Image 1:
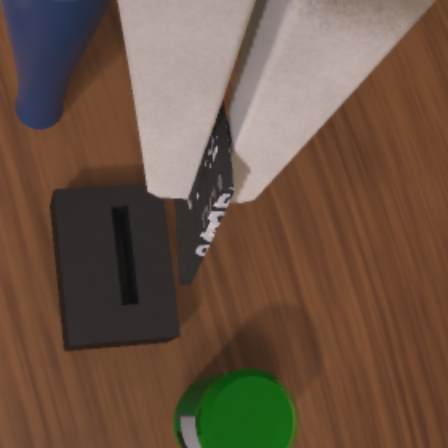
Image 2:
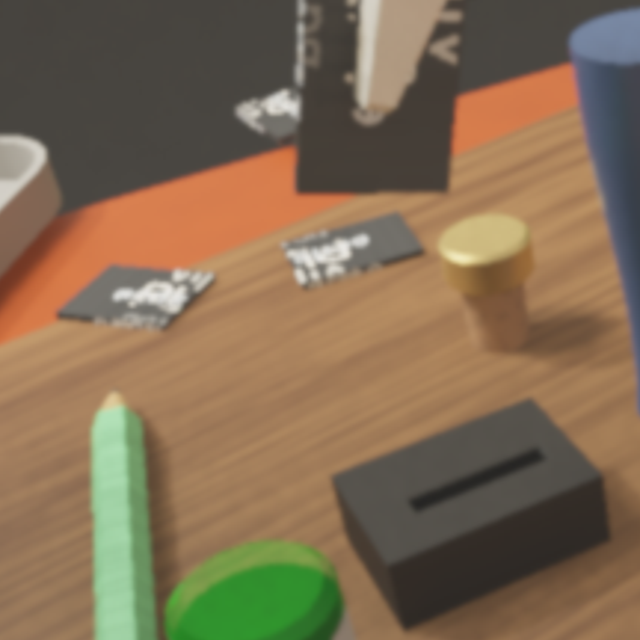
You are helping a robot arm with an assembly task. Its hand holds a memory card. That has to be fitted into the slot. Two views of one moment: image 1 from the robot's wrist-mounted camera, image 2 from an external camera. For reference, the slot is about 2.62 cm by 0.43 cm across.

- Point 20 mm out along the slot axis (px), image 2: [462, 388]
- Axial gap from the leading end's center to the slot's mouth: 60.5 mm
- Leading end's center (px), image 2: [372, 192]
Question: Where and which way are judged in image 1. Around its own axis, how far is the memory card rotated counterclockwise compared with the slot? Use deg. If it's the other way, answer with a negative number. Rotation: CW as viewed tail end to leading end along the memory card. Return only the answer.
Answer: -8
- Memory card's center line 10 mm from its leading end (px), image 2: [376, 130]
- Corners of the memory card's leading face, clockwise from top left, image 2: [293, 190], [445, 189], [448, 194], [295, 195]
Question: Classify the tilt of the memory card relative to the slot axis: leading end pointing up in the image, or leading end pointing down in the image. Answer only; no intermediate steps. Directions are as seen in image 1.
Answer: Down
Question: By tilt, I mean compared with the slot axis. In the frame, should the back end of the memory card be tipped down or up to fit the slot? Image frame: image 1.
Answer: down
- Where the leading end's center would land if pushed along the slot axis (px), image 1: [127, 285]
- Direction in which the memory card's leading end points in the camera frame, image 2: [-0.13, 0.89, 0.44]
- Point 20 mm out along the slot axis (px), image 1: [139, 236]
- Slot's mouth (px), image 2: [478, 478]
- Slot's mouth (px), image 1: [125, 254]
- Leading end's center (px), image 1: [181, 227]
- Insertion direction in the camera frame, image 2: [0.10, 0.83, 0.56]
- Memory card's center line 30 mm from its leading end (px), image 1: [217, 130]
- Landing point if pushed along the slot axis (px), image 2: [435, 493]
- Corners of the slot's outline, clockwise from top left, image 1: [111, 207], [127, 206], [139, 303], [122, 304]
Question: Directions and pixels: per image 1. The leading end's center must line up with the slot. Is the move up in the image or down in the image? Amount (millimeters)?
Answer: Up, 8.3 mm
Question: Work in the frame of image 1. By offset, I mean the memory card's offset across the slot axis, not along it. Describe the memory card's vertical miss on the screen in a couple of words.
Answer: Too far down
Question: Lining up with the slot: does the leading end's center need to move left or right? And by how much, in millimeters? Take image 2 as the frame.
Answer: Right, 8.1 mm
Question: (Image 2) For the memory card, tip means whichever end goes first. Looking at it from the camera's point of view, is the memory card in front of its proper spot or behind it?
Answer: front
